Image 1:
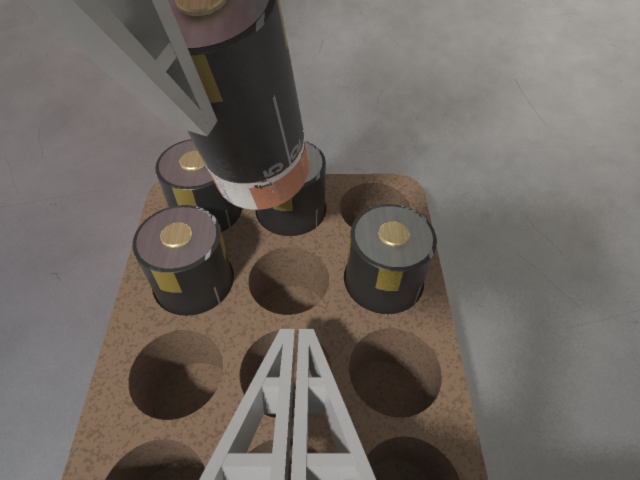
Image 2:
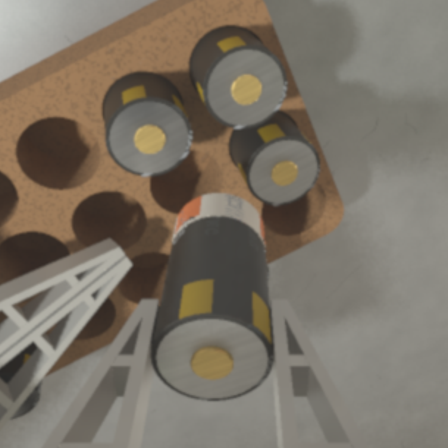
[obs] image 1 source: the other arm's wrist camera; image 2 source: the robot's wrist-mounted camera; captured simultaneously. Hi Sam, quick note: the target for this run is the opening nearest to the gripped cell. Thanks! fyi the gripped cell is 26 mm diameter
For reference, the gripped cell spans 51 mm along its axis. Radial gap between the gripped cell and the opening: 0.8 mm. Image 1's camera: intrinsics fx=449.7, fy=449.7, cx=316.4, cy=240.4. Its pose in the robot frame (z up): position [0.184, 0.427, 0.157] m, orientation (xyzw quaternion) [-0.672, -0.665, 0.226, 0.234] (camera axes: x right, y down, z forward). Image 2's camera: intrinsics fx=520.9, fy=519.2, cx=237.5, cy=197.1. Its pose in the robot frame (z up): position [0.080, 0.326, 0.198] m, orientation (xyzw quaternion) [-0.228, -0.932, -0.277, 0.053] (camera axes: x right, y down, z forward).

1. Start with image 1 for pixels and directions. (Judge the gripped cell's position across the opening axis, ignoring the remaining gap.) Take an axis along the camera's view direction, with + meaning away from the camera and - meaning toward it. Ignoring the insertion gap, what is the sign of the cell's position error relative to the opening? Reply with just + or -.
+
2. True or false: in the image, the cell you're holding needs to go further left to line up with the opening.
False
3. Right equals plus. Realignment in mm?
4.8 mm
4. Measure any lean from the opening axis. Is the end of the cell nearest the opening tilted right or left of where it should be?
right
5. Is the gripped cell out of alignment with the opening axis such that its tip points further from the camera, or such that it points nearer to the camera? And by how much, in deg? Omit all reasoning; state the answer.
11 degrees further
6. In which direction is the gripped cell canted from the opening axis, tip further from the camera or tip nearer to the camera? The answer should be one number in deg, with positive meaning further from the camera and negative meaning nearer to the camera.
11
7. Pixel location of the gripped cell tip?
(262,168)
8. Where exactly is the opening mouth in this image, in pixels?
(288,279)
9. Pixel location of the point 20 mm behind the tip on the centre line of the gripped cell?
(244,118)
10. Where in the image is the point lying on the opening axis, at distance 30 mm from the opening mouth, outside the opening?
(284,222)
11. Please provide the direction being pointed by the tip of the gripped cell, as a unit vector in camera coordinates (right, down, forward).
[0.09, 0.44, 0.89]
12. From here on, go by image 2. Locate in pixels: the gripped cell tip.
(219,230)
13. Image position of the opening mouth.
(186,183)
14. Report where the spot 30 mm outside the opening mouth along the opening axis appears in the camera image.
(200,226)
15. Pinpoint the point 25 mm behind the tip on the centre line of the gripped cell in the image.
(216,285)
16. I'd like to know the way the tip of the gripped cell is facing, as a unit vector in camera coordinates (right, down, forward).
[0.00, -0.49, 0.87]
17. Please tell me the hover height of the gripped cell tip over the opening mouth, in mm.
45.0
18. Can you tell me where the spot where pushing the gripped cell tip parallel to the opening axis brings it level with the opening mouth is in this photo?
(195,164)
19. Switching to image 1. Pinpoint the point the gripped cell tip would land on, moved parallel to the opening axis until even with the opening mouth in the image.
(273,263)
